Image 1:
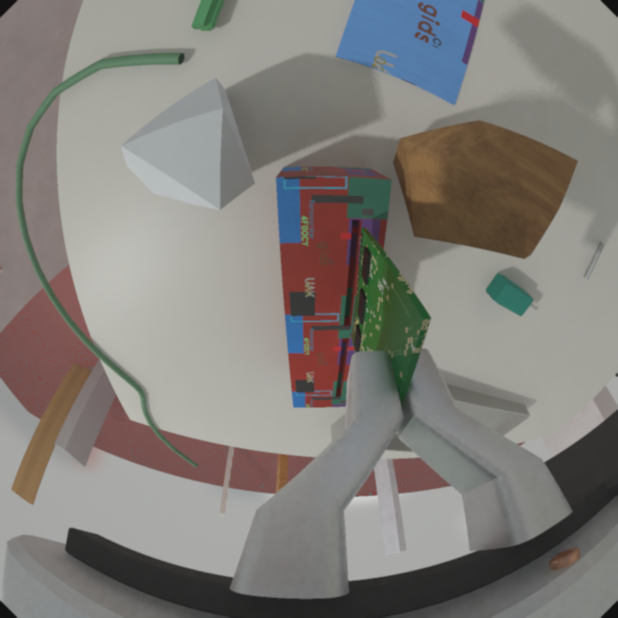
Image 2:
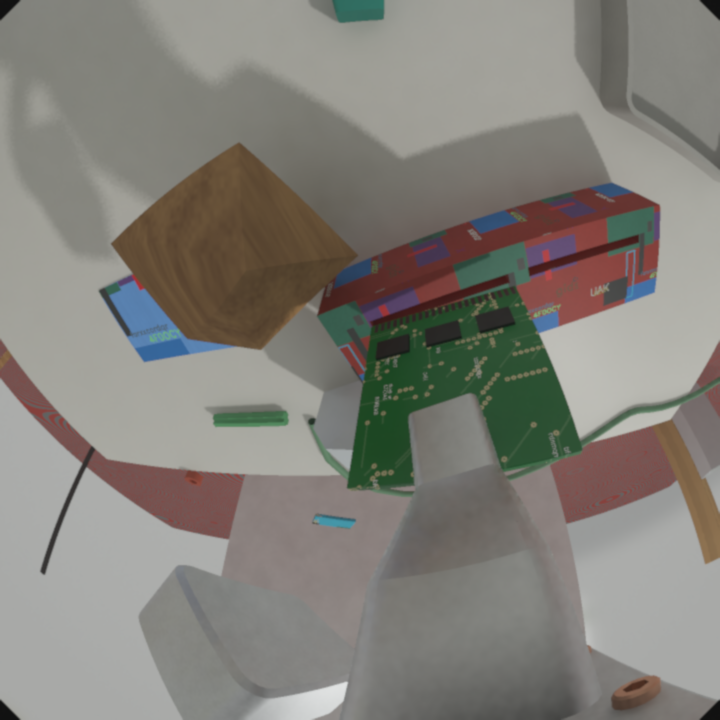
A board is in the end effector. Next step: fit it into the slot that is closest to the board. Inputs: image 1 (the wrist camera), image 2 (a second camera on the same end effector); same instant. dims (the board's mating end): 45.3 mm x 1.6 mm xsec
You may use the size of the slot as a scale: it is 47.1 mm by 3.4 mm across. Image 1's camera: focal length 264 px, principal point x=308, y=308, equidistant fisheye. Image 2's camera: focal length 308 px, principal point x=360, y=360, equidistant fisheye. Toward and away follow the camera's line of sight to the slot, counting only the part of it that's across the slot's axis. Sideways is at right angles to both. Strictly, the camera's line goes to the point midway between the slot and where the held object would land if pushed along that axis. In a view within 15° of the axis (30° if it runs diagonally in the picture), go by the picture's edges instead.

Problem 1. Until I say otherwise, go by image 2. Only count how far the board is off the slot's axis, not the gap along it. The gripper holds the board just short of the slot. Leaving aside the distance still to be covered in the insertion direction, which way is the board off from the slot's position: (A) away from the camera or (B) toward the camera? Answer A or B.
B
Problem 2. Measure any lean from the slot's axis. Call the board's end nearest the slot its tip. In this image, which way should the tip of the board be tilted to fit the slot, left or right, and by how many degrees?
Left, 5 degrees
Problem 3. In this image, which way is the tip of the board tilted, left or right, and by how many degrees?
Right, 5 degrees
